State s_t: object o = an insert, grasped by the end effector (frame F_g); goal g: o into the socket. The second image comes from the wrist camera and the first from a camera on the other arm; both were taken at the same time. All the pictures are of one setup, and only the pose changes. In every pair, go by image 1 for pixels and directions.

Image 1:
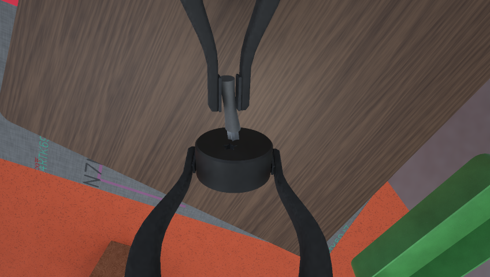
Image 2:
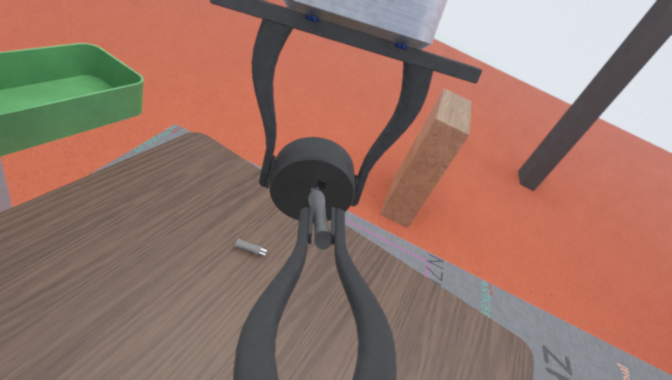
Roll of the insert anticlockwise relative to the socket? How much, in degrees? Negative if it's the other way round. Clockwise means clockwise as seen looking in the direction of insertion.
20
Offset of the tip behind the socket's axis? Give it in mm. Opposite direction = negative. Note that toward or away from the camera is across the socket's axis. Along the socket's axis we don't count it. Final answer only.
0
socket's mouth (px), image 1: (229, 146)
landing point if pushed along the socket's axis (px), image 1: (233, 146)

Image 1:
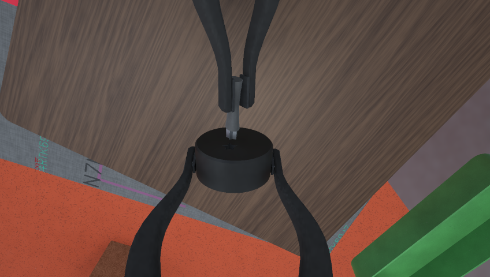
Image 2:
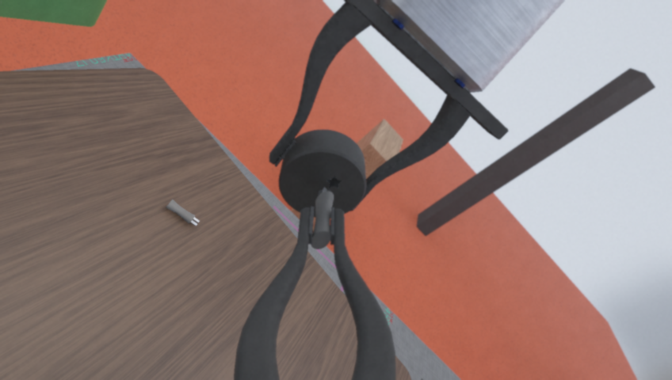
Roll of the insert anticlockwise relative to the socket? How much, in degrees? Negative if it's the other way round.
11
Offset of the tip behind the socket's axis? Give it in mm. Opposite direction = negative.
4
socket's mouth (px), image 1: (229, 146)
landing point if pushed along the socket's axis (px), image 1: (231, 142)

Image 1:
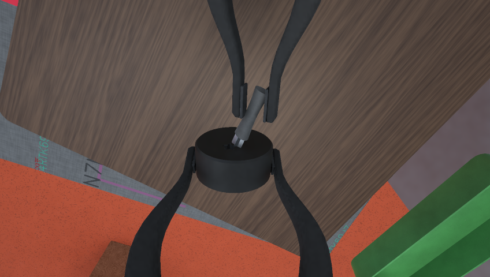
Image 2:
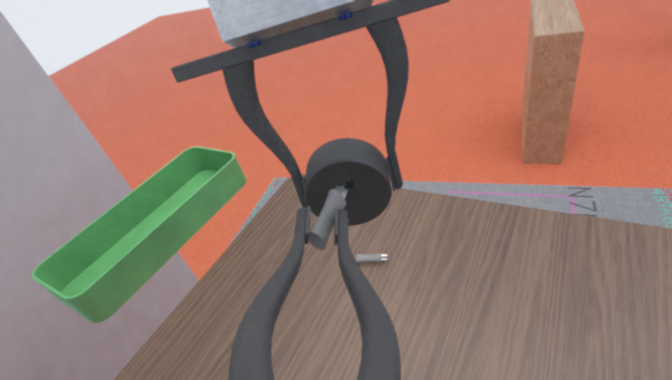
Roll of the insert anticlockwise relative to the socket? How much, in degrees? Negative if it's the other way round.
7
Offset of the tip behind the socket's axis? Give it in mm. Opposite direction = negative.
0
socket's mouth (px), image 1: (229, 146)
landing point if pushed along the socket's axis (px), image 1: (236, 146)
